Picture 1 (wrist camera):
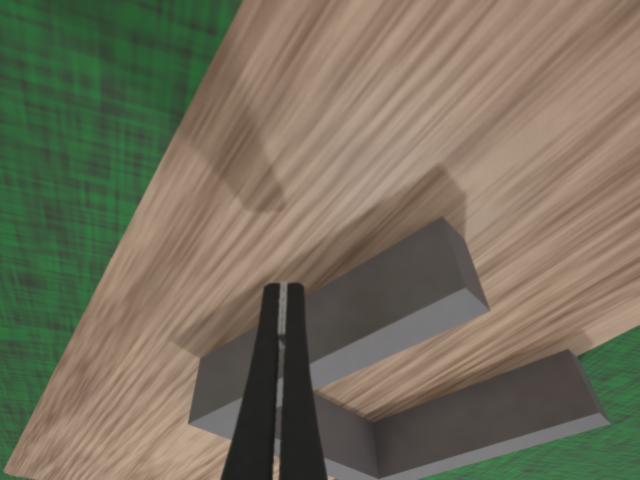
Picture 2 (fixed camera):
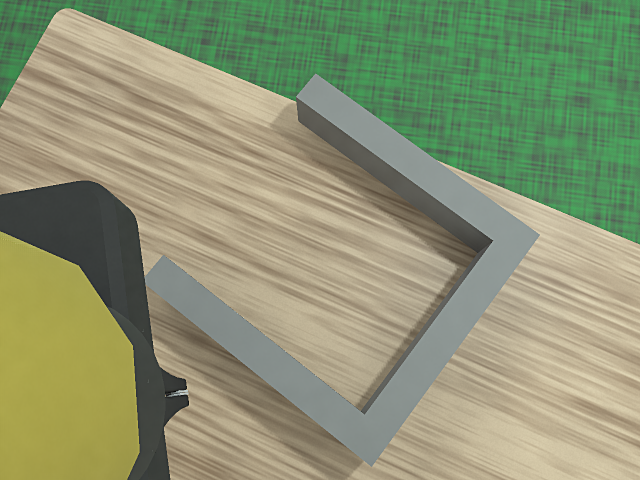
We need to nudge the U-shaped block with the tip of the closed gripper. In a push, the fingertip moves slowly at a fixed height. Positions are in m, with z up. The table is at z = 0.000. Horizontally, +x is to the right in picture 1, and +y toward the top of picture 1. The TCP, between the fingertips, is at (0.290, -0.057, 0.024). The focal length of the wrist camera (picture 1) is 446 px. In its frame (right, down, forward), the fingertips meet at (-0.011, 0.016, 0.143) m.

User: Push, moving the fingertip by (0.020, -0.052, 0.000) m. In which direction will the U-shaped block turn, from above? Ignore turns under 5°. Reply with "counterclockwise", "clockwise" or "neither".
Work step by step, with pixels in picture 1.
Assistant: The push goes from (284, 289) to (342, 371).
In picture 1, it goes mostly down.
The center of mass is at (371, 401). Projected to the push's height, it's at (372, 417).
The push's line passes through the center of mass.
Pushing down, through the center of mass, slides it with almost no turn.
Answer: neither
